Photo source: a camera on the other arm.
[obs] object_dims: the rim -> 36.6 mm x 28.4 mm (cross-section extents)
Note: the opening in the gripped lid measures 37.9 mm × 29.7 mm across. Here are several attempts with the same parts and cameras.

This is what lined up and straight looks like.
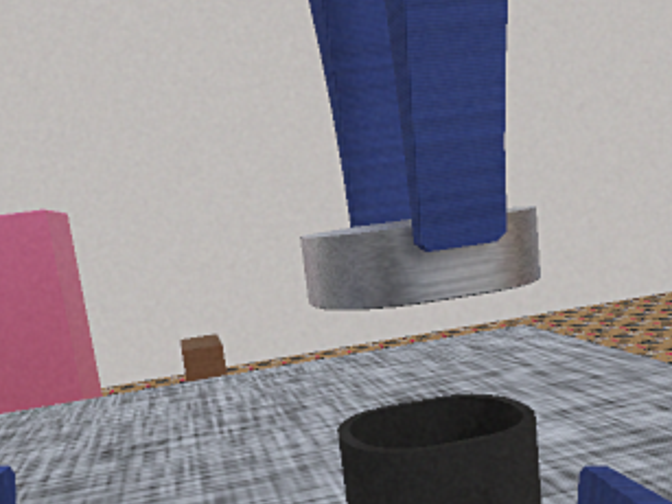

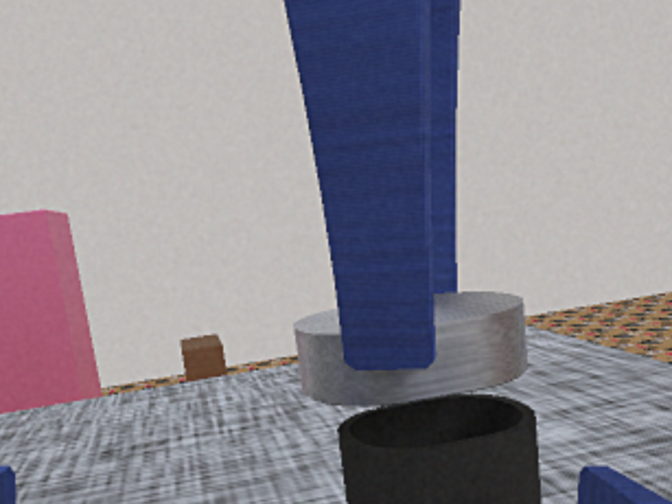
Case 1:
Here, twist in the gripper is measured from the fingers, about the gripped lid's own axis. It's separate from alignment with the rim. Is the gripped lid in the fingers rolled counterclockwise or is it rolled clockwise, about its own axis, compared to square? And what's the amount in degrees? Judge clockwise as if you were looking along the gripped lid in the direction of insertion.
28° counterclockwise
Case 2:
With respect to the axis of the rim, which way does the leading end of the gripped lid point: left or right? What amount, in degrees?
0°
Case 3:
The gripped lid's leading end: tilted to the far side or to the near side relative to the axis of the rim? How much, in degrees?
0°
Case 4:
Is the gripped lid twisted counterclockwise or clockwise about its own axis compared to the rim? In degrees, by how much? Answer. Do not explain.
1° clockwise
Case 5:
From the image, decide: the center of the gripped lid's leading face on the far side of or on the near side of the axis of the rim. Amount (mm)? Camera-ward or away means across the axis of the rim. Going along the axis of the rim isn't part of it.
0.9 mm to the near side
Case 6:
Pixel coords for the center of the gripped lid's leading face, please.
(412, 375)
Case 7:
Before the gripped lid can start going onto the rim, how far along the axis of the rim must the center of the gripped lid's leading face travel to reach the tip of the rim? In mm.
9.3 mm

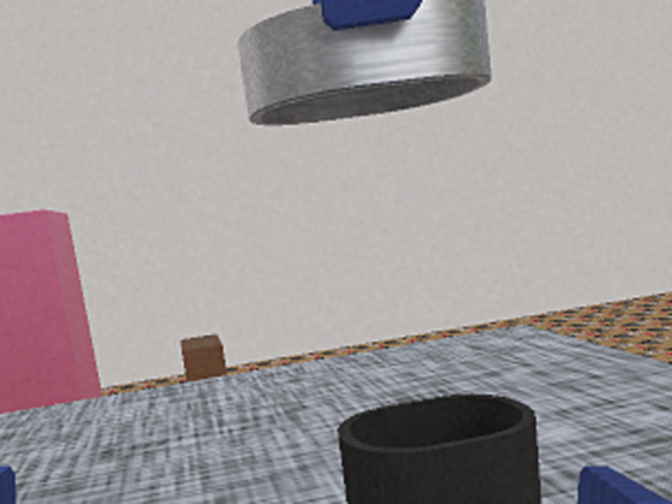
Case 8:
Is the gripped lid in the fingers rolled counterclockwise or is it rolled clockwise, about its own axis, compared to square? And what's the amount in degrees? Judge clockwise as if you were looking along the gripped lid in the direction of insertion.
12° counterclockwise
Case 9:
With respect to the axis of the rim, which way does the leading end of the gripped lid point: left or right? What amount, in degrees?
1° right
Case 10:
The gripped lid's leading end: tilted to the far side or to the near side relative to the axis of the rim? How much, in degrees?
0°
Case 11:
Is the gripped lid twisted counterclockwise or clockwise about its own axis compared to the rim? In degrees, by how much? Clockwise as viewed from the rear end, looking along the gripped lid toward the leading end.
1° clockwise
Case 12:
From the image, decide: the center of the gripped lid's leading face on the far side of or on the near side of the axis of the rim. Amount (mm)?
2.0 mm to the near side
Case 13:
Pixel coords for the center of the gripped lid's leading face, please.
(367, 103)
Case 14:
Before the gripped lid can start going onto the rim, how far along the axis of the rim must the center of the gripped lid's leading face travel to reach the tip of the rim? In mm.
58.3 mm

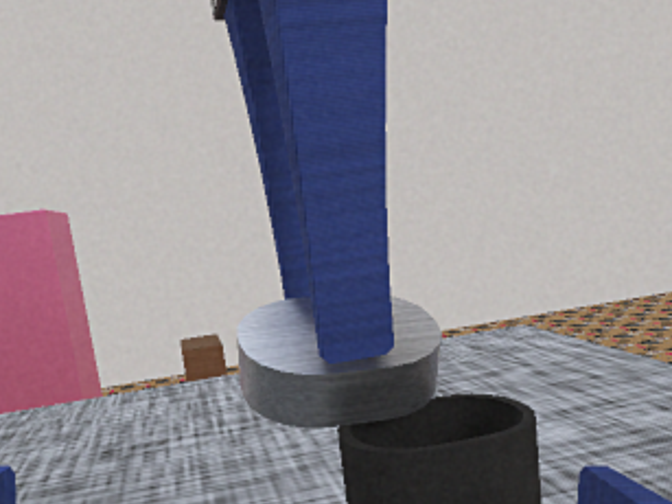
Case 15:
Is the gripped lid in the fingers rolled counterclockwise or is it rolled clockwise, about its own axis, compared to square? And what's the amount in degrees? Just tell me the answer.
1° counterclockwise
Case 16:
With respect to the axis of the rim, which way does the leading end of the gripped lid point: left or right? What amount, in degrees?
8° left
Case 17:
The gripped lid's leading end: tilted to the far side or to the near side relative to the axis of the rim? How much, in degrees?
18° to the far side
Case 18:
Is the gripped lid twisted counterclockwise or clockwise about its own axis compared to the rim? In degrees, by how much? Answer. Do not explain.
0°
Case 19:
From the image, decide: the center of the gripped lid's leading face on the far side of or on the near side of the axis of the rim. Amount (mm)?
15.6 mm to the far side
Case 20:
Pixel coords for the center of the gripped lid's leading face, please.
(337, 379)
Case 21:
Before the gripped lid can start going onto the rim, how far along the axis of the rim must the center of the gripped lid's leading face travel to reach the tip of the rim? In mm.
5.8 mm
